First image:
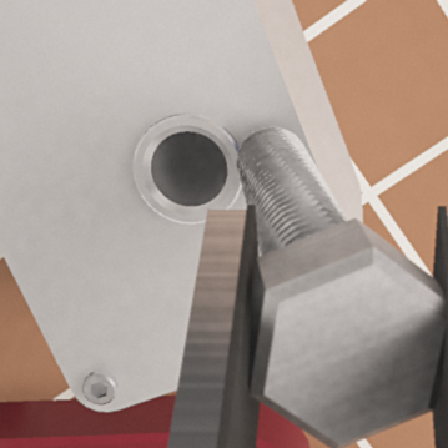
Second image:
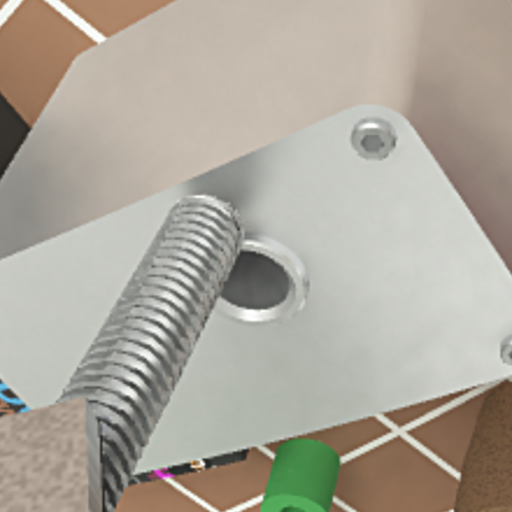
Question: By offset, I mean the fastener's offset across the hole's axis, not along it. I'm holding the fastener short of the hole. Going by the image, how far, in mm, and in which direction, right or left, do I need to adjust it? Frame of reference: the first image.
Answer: 14.2 mm, left
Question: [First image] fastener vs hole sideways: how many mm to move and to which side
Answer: 14.2 mm, left
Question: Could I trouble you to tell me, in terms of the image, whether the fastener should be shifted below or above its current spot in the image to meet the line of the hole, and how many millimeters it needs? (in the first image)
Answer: Below, 2.2 mm
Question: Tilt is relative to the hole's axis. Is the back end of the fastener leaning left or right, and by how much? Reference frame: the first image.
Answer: Right, 10°
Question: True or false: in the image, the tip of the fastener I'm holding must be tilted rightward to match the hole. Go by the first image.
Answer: True
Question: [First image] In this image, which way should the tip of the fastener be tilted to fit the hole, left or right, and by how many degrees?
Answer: Right, 10 degrees
